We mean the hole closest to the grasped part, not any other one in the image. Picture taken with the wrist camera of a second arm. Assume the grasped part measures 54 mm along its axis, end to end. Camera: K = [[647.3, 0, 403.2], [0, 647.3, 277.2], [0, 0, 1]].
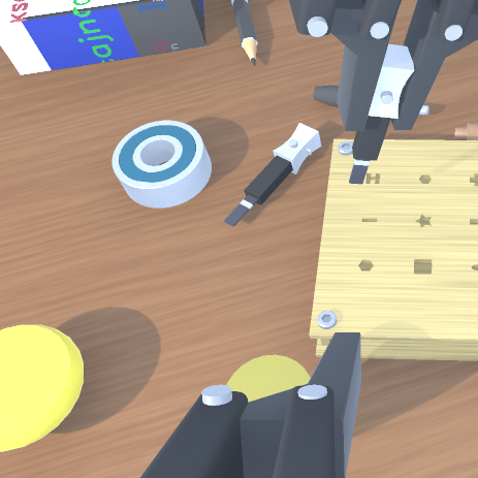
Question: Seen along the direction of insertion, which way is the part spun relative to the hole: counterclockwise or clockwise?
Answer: It's spun counterclockwise.

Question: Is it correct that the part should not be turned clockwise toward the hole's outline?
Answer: No

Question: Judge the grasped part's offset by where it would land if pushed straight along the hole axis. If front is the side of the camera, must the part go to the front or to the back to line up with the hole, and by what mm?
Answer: To the front, 1 mm.

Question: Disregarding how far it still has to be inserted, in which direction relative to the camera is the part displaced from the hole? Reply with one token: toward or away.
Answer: away

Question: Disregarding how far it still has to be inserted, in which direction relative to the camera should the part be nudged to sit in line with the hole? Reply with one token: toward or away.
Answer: toward

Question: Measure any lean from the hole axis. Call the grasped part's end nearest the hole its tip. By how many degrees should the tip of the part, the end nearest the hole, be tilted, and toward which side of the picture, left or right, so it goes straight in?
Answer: 16° to the right

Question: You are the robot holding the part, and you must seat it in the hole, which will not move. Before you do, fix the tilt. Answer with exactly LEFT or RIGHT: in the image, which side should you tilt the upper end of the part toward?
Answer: LEFT

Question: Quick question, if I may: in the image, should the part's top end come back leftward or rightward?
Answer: It should come back 16° leftward.

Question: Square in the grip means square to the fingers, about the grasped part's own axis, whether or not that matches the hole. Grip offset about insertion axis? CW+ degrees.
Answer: +9°

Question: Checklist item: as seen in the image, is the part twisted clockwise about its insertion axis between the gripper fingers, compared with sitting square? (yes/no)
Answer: Yes

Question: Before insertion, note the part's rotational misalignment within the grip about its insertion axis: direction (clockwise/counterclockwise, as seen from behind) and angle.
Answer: Clockwise, 9°

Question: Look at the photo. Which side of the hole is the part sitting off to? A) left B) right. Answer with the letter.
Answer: A
